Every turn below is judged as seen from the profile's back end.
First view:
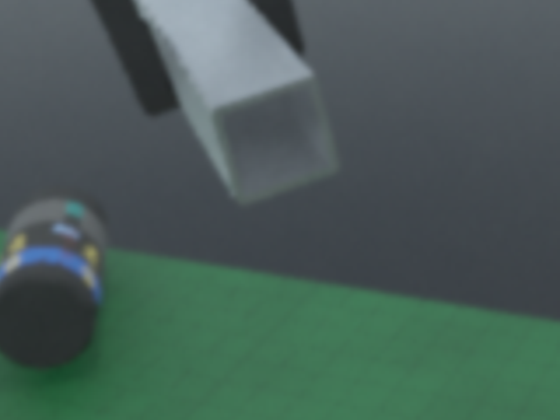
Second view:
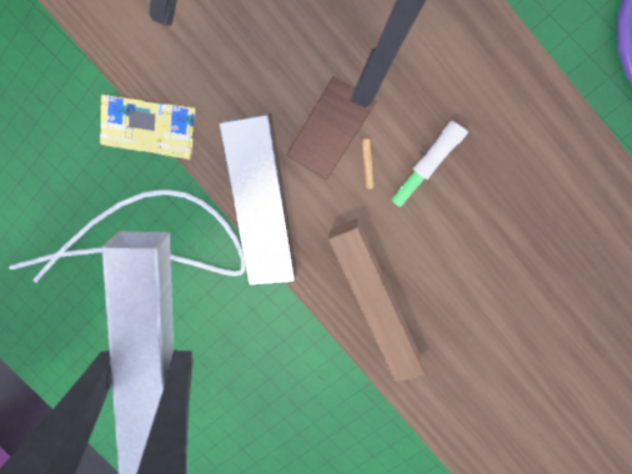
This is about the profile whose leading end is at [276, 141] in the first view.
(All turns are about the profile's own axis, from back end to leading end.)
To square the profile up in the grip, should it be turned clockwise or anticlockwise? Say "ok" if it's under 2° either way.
clockwise
